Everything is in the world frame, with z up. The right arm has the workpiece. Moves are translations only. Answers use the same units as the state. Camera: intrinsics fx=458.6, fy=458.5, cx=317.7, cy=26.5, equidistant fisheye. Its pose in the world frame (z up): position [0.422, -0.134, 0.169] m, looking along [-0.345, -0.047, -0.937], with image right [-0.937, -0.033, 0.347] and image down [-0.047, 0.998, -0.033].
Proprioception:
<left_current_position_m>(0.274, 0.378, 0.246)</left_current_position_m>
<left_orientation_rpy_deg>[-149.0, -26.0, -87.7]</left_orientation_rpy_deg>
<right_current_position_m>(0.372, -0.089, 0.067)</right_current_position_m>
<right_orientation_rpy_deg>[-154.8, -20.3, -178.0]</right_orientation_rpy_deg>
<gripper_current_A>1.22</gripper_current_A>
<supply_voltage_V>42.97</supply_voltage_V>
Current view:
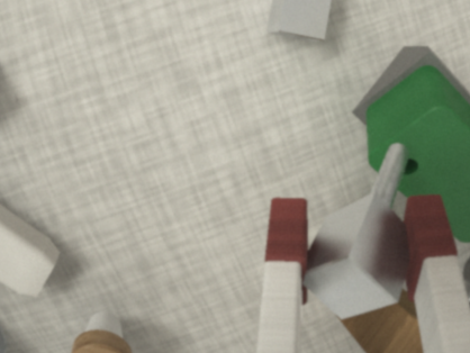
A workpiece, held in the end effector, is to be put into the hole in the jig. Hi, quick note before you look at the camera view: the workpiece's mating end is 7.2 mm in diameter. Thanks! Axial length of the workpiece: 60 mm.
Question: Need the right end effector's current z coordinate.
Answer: 0.067

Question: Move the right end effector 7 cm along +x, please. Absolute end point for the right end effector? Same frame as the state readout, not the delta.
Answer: (0.442, -0.089, 0.067)

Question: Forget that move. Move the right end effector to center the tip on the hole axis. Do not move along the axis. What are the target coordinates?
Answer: (0.365, -0.077, 0.064)
